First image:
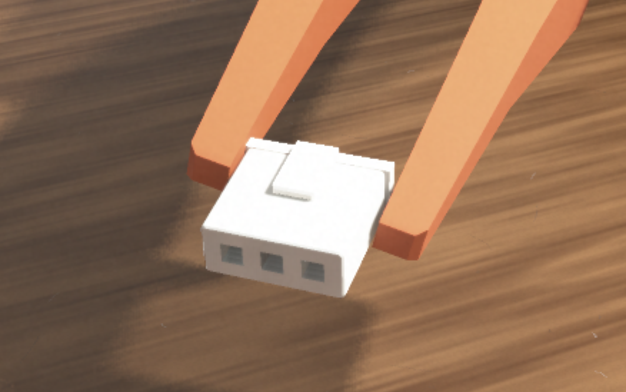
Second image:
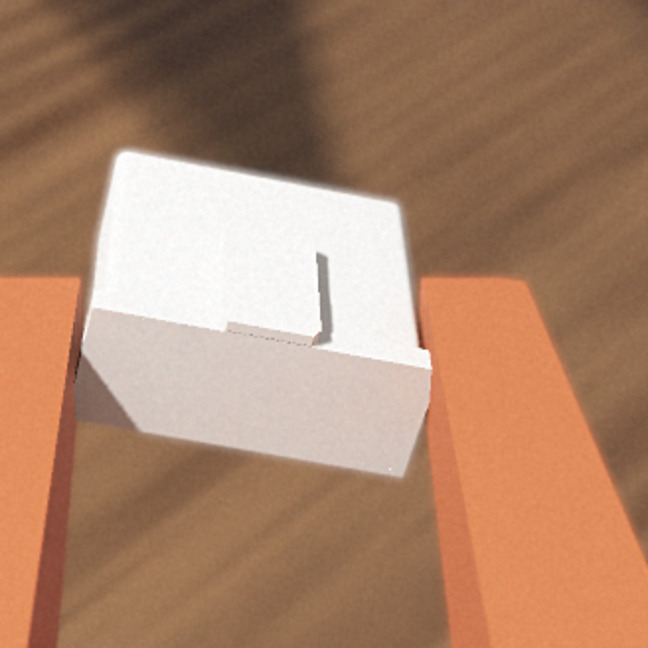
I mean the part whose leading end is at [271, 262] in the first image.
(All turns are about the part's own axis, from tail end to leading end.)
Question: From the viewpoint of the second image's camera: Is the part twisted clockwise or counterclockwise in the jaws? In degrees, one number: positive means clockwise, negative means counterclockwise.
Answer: 13

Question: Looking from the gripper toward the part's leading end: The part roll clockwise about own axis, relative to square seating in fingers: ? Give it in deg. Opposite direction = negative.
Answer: 13

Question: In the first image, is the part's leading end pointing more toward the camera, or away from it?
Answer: toward
